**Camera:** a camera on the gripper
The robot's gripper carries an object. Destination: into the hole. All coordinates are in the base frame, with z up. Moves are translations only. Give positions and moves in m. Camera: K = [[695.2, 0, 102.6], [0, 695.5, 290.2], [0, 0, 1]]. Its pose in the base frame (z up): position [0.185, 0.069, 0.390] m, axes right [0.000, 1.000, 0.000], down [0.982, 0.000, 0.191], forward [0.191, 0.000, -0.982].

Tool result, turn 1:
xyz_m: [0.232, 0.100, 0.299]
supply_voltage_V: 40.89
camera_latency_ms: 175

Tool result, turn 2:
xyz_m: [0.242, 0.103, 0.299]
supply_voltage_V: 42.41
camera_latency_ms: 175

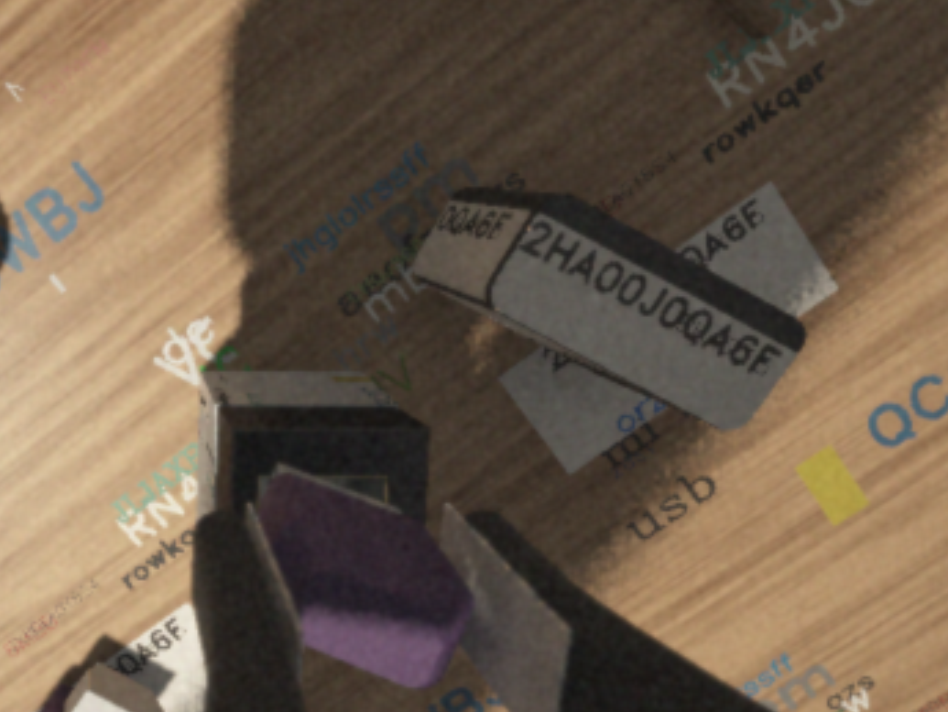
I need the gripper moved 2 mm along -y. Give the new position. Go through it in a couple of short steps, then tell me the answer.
Now at [0.242, 0.103, 0.299]
Move by [0.000, -0.002, 0.000]
x: 0.242 + 0.000 = 0.242
y: 0.103 - 0.002 = 0.101
z: 0.299 + 0.000 = 0.299
So: [0.242, 0.101, 0.299]
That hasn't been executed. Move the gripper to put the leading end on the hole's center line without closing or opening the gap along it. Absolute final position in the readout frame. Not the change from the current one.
[0.242, 0.103, 0.299]
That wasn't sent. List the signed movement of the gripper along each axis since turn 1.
[0.010, 0.003, 0.000]
